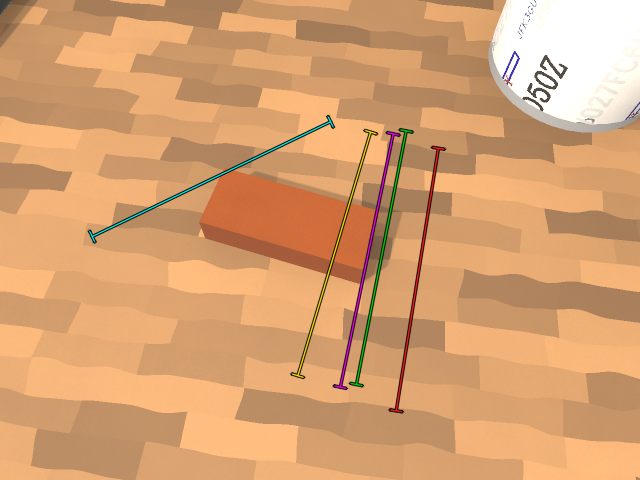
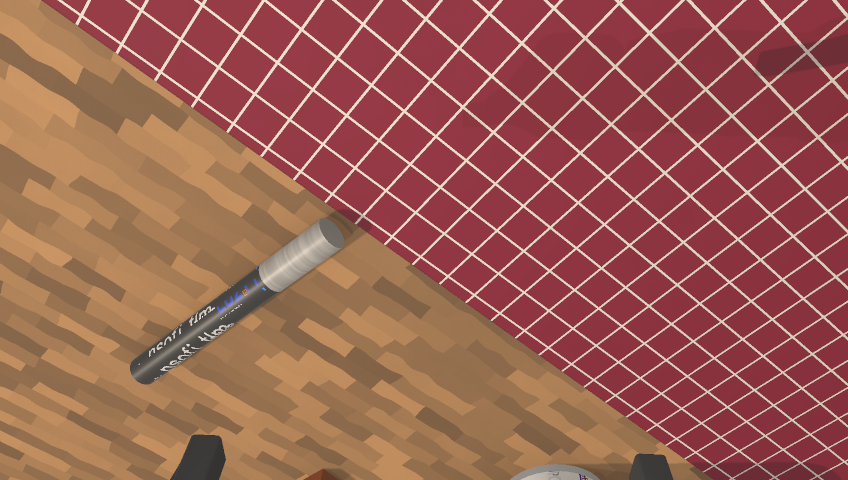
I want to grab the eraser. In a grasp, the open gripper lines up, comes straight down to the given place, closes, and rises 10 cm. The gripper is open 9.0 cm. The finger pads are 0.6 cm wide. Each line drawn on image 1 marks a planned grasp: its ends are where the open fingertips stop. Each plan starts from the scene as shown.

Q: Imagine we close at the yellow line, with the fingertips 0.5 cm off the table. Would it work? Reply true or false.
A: true

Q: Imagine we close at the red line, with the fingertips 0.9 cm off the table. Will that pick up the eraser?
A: No.

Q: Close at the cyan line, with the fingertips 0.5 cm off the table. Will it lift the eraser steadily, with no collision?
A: No.
